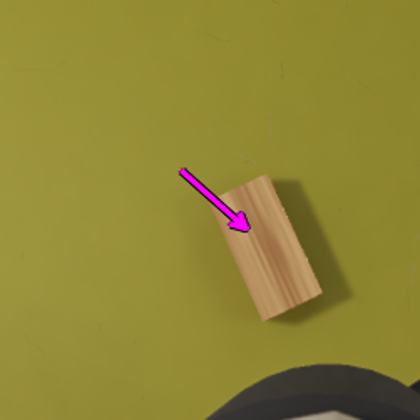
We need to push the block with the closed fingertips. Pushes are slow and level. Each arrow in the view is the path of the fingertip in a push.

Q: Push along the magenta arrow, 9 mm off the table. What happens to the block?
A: It slides along with almost no turn.
